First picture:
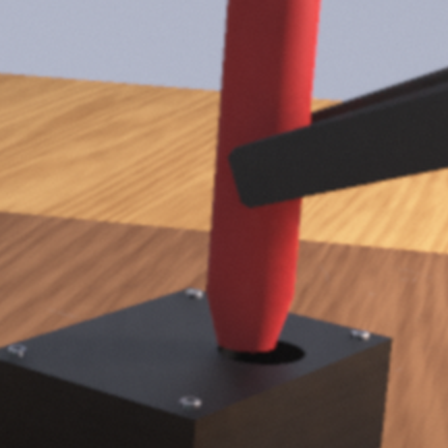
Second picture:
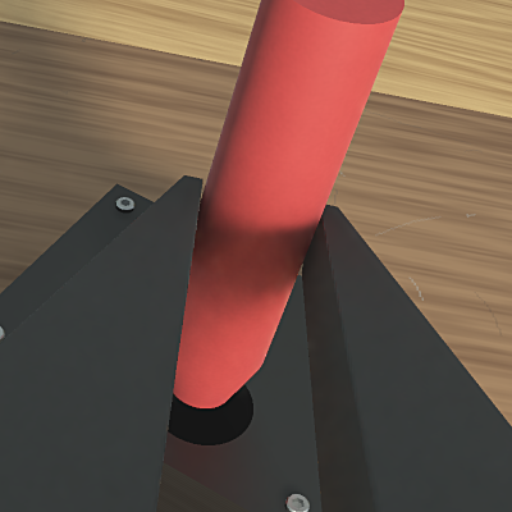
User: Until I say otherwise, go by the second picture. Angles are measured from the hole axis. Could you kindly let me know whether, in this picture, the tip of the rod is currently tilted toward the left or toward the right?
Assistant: The tip is tilted toward the left.

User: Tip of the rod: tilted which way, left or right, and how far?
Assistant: 3° to the left

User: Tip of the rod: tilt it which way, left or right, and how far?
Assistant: 3° to the right

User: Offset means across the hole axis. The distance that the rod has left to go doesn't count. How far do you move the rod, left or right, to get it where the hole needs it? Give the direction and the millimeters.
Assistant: 1.3 mm right

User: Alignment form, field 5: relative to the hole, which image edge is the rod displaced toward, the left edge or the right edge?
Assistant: Left edge

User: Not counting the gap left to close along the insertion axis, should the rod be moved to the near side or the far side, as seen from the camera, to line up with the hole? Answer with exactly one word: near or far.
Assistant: near

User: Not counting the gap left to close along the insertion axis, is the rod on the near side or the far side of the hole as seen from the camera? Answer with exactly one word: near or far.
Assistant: far

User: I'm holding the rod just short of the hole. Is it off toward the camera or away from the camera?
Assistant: It's off away from the camera.
